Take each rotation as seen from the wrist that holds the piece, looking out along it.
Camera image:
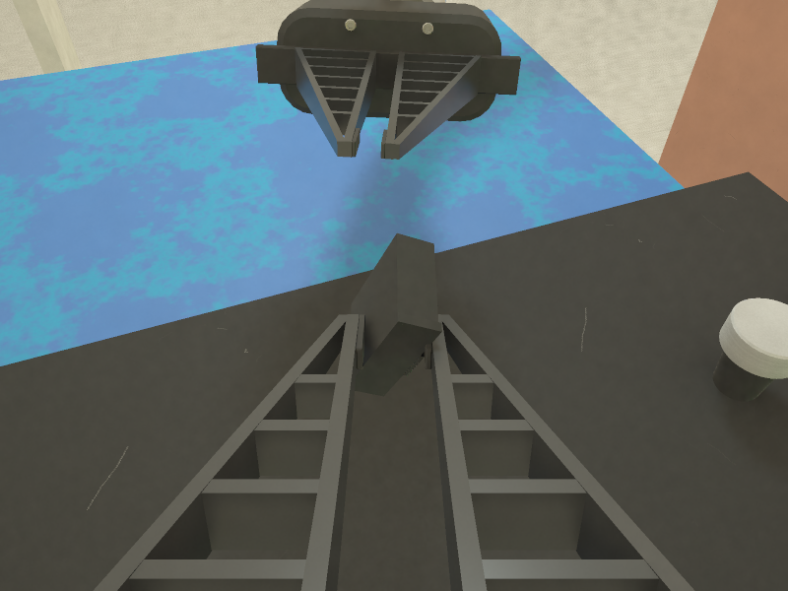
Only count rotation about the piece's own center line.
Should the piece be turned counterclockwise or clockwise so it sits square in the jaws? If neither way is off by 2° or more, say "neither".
counterclockwise
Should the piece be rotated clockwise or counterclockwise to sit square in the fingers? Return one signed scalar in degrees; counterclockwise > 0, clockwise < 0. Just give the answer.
23
